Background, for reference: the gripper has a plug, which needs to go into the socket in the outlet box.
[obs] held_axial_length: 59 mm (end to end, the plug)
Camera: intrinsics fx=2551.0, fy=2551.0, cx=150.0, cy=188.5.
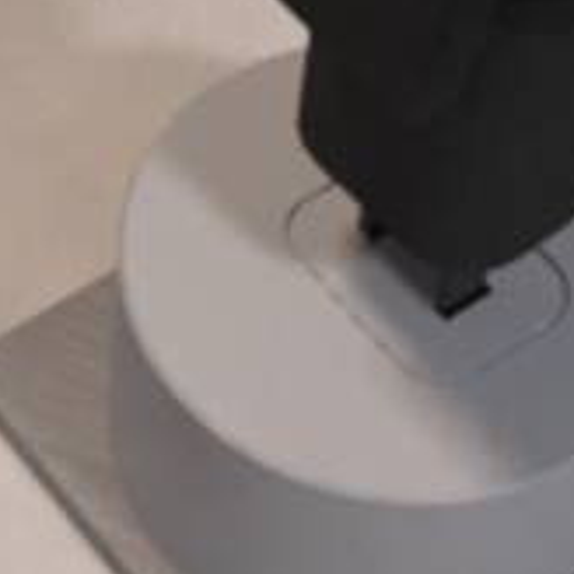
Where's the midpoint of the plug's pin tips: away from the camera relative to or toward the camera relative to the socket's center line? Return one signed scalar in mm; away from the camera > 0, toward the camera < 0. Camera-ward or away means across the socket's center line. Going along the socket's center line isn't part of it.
-0.5
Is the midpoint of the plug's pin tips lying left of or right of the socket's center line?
Left
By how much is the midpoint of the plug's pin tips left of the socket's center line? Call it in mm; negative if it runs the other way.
0.8
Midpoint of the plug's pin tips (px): (420, 256)
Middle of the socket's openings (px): (426, 260)
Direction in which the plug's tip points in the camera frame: [-0.04, 0.60, 0.80]
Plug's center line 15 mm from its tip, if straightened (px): (438, 175)
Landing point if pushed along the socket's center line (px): (418, 262)
